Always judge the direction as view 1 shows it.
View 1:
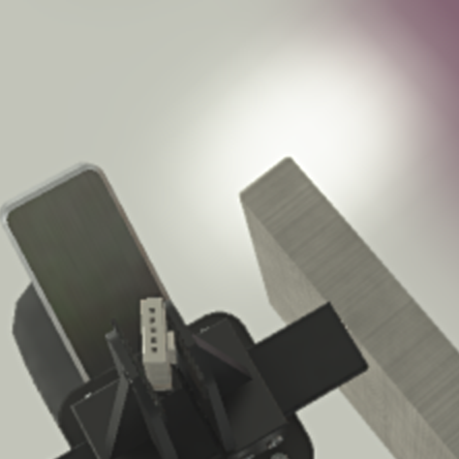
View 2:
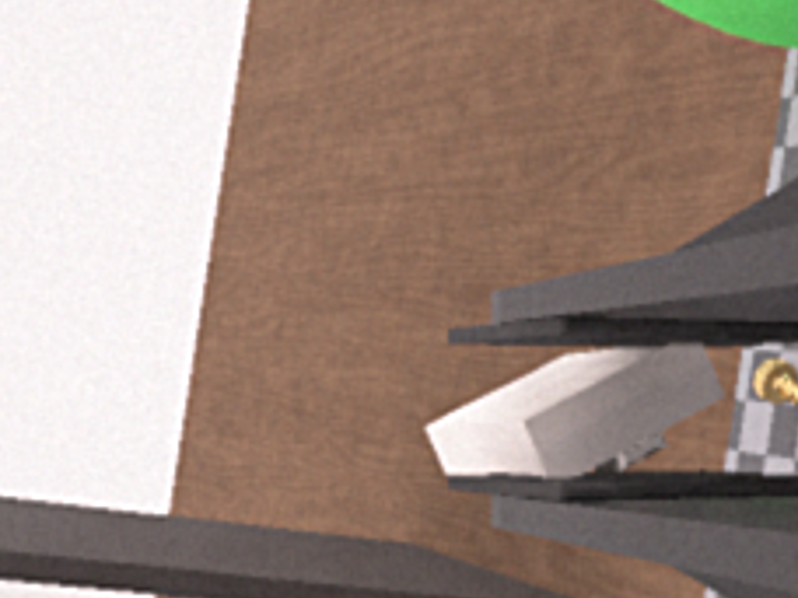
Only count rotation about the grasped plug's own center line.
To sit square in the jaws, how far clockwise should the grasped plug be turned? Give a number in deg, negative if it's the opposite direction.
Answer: -25
